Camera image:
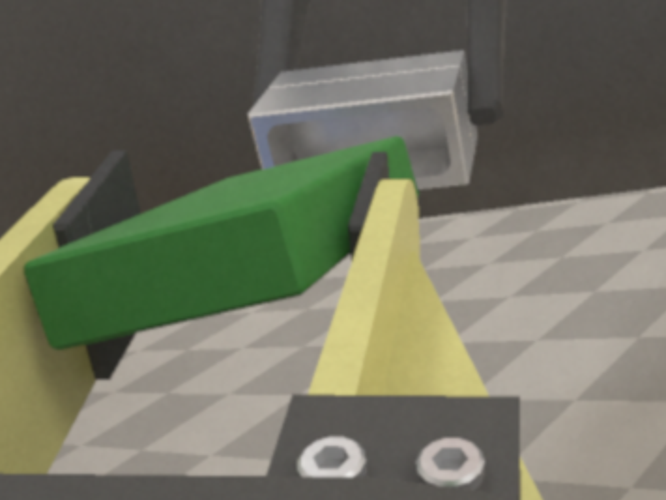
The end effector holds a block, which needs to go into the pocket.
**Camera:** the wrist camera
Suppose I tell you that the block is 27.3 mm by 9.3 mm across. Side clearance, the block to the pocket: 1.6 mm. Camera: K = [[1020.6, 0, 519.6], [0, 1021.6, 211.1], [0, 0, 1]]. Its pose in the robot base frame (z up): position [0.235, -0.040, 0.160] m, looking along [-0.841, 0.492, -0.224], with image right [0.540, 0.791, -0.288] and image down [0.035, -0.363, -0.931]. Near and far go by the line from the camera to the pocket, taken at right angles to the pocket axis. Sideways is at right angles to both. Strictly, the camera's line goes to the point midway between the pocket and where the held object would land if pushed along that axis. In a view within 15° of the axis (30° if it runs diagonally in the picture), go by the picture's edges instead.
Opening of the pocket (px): (359, 150)
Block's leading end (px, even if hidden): (321, 188)
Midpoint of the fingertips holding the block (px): (261, 224)
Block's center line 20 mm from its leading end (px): (269, 217)
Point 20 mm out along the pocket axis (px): (336, 199)
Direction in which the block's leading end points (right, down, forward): [0.12, -0.20, 0.97]
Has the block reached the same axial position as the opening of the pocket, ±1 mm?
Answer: No
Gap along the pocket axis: 29.9 mm
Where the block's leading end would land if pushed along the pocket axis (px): (358, 115)
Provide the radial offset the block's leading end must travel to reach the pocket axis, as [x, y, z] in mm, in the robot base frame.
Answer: [-2.3, -0.9, -5.9]
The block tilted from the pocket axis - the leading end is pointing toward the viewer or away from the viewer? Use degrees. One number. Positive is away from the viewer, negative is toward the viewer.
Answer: 10
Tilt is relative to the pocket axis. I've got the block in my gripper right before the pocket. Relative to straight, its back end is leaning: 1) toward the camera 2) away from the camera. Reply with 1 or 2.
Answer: 1
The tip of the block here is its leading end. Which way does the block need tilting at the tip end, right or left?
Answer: Left
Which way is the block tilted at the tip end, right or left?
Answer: Right
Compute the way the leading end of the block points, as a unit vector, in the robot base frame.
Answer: [-0.76, 0.65, -0.07]
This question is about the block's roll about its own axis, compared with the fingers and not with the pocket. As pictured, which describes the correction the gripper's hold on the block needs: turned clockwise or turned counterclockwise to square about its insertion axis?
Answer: It needs to be turned clockwise.
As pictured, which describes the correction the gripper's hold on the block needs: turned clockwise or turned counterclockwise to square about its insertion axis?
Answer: It needs to be turned clockwise.
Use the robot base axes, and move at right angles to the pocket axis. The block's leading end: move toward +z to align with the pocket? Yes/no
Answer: No
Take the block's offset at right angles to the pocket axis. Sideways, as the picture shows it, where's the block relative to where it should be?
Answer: Too far left
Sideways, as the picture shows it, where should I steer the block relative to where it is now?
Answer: Further right
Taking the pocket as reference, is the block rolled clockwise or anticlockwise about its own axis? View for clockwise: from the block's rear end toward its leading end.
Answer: Anticlockwise
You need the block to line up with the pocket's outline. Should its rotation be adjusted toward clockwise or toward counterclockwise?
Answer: It should be adjusted toward clockwise.
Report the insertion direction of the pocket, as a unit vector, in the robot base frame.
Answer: [-0.76, 0.63, 0.19]
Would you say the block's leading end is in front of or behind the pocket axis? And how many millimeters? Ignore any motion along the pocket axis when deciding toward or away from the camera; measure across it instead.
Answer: 5.8 mm in front
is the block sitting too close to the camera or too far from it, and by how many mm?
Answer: too close to the camera, 5.8 mm
